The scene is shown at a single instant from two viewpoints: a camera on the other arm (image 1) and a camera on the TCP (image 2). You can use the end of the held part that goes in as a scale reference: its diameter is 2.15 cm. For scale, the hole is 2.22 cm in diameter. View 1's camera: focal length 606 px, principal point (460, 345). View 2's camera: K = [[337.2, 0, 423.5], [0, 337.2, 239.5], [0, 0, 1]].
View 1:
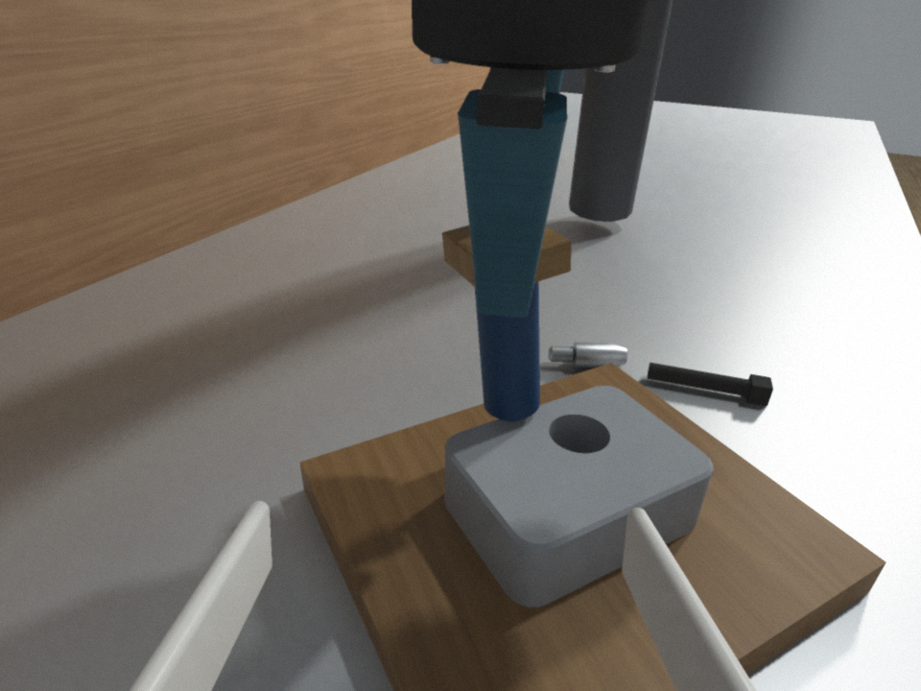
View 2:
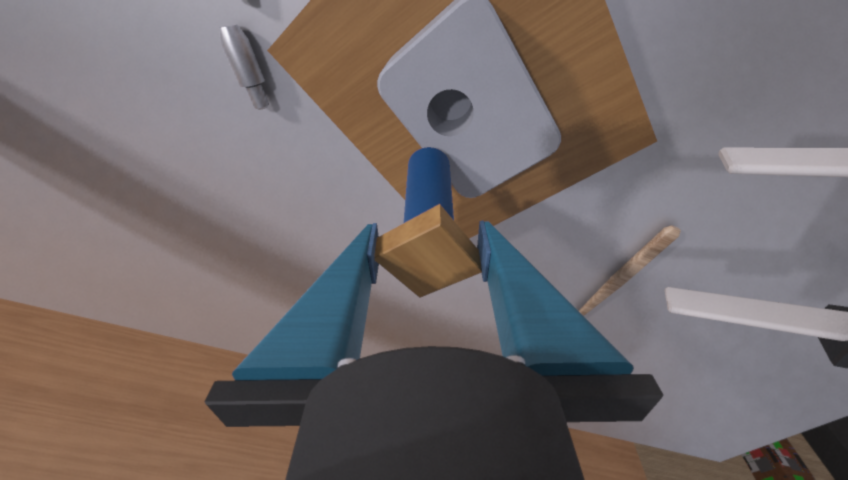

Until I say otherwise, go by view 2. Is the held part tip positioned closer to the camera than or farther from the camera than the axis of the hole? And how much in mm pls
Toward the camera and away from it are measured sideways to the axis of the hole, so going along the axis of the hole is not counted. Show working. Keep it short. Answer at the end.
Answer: View 2: tip at (428, 163), hole at (450, 113)
View 1: tip at (511, 406), hole at (579, 433)
Let g be the gap along the axis, d the offset away from view 2's camera, and s the offset to the right in view 2
s ≈ -8.1 mm
In view 2 it looks 24.6 mm out along the axis: 0.33 g + 0.94 d + 0.07 s = 24.6
In view 1 it looks 5.6 mm out along the axis: 0.79 g - 0.02 d - 0.62 s = 5.6
Solving: g = 1.4 mm, d = 26.3 mm
So: 26.3 mm farther
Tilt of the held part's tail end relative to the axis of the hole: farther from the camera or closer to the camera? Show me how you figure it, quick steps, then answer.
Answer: Tip at (428, 163)
50 mm back along its center line: (428, 229)
If it were straight, that would be at (421, 220)
The difference has a component of 8.4 px farther from the camera
At about 1.93 px/mm, that's 8.4 / 1.93 = 4.4 mm
Its tail end leans asin(4.4 / 50) = 5° that way, so its tip points closer to the camera
So: Farther
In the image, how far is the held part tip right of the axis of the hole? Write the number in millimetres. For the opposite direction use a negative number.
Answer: -8.1
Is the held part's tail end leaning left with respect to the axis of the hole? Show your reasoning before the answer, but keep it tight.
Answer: Tip at (428, 163)
50 mm back along its center line: (428, 229)
If it were straight, that would be at (421, 220)
The difference has a component of 8.3 px right
At about 2.42 px/mm, that's 8.3 / 2.42 = 3.4 mm
Its tail end leans asin(3.4 / 50) = 4° that way, so its tip points left
So: No
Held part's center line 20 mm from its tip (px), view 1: (510, 363)
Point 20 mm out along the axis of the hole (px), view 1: (586, 388)
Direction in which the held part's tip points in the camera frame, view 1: [0.08, 0.83, 0.56]
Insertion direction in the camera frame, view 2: [0.07, -0.64, 0.77]
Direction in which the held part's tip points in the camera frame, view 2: [0.01, -0.70, 0.71]
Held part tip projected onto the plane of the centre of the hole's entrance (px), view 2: (429, 162)
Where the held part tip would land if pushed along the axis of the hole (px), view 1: (511, 409)
